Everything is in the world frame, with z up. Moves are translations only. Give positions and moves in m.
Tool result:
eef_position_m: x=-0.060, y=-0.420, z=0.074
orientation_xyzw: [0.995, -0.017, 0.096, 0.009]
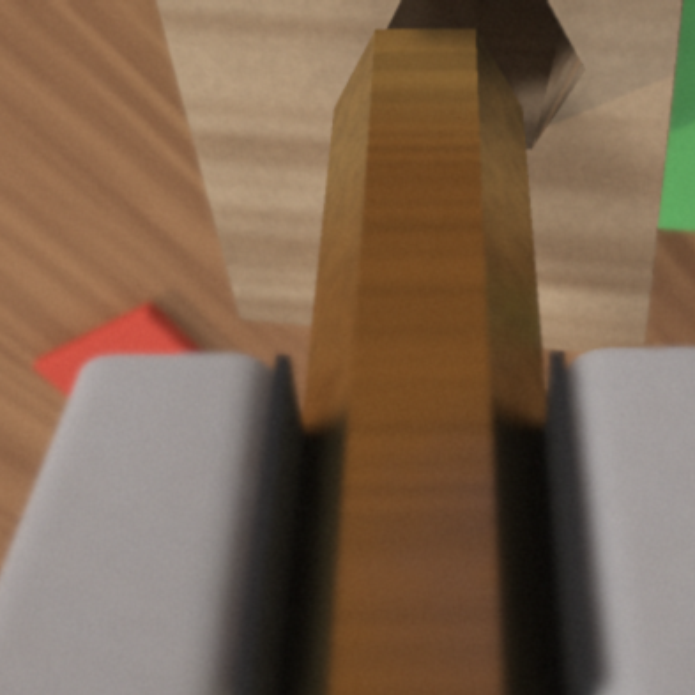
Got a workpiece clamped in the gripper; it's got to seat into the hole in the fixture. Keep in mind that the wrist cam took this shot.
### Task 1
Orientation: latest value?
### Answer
[0.995, -0.017, 0.096, 0.009]
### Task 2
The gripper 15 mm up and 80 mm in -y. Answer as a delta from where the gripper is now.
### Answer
x=0.000, y=-0.080, z=0.015
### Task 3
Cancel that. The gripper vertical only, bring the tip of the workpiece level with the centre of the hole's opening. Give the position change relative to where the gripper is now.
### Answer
x=0.000, y=0.000, z=-0.003
